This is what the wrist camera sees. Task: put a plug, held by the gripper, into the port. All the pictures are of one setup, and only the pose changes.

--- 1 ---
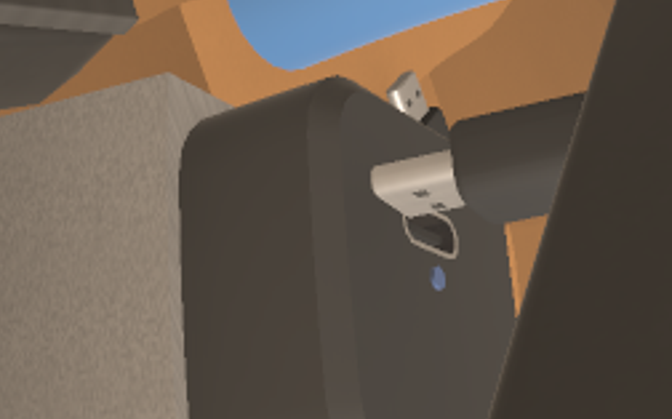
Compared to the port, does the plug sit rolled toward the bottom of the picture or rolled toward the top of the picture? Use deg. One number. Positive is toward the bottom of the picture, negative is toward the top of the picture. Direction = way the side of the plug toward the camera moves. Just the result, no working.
1
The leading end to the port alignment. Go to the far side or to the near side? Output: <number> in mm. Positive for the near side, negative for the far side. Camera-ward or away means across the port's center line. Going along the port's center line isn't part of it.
-10.1
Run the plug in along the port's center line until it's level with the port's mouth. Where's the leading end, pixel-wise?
(365, 200)
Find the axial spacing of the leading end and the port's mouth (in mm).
2.3 mm

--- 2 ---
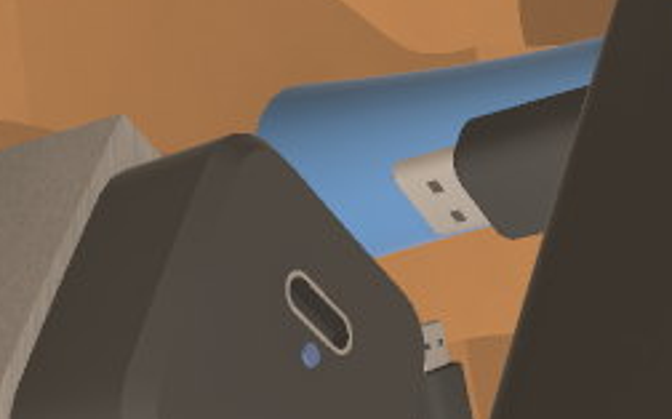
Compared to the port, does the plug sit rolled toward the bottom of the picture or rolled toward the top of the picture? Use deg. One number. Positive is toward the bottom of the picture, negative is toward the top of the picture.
-3
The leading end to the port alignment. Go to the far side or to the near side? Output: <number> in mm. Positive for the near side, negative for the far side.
3.0
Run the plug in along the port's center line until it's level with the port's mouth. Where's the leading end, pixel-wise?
(318, 225)
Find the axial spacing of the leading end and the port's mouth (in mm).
10.8 mm

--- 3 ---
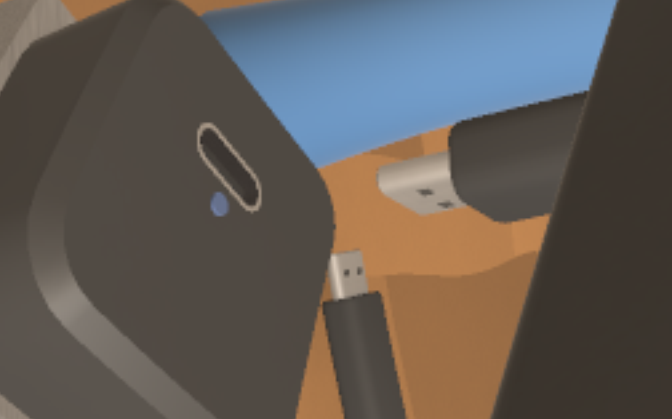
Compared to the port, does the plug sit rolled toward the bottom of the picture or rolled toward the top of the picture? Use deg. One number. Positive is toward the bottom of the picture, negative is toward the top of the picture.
25
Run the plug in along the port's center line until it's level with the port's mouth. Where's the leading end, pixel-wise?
(247, 234)
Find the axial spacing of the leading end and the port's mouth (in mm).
16.0 mm

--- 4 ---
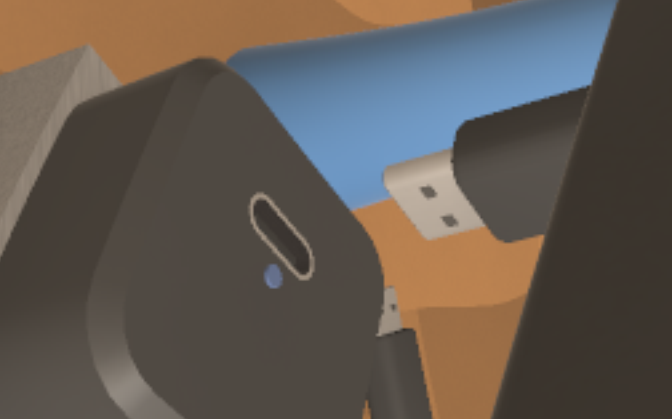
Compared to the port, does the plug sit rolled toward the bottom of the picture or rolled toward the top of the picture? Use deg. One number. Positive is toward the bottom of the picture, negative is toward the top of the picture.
0
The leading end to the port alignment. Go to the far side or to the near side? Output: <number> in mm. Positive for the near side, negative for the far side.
0.0
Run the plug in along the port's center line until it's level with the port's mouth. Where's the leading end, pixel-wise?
(282, 237)
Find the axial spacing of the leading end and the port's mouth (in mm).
12.8 mm

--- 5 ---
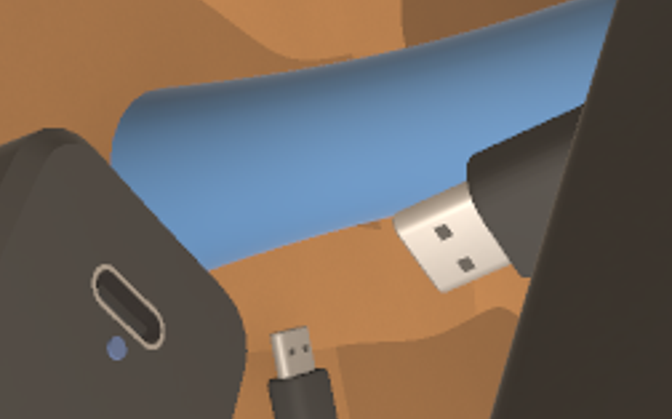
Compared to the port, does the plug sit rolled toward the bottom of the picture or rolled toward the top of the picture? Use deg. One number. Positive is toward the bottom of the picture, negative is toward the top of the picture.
-6
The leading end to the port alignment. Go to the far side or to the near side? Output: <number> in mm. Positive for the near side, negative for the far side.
3.2
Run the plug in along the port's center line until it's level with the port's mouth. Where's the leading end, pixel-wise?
(155, 317)
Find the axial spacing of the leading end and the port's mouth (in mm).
28.0 mm

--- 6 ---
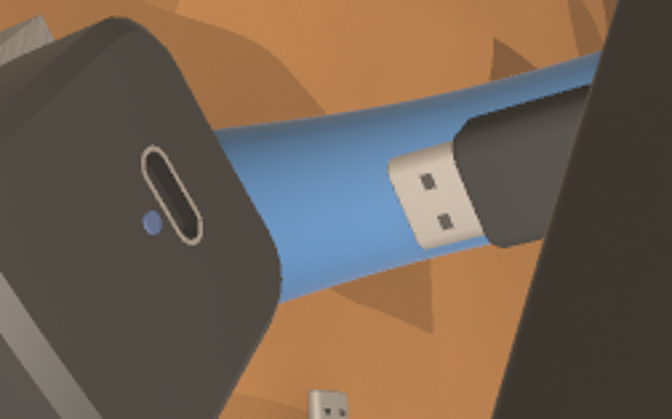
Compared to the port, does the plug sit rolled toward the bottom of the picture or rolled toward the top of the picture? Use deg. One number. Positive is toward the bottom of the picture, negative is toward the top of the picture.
-8
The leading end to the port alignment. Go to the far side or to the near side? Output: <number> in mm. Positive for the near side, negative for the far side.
2.6
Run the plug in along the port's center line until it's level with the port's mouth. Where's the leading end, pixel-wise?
(207, 257)
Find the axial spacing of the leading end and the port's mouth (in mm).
21.5 mm

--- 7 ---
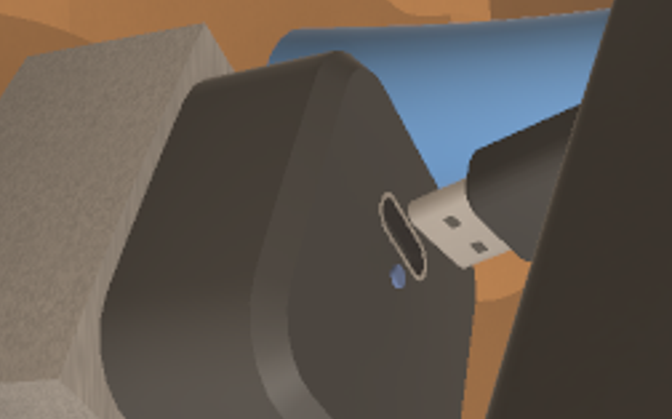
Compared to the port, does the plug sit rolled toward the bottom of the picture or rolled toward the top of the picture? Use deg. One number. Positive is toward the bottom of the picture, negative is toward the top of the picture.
0
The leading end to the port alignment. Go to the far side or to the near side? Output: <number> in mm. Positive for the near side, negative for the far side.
-1.4
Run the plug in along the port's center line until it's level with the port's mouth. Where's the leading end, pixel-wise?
(398, 241)
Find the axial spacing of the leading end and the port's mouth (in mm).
3.7 mm

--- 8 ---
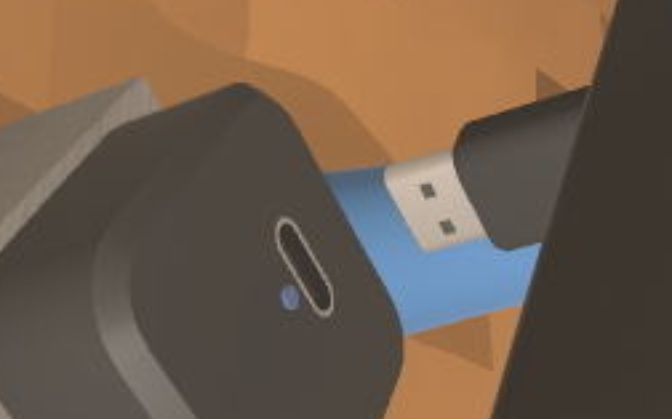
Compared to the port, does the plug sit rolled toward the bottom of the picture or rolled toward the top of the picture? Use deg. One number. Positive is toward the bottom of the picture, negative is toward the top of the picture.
1
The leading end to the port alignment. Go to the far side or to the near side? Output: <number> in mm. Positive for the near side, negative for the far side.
-1.2
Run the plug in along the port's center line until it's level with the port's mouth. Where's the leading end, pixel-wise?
(290, 242)
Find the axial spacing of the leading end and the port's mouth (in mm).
11.6 mm
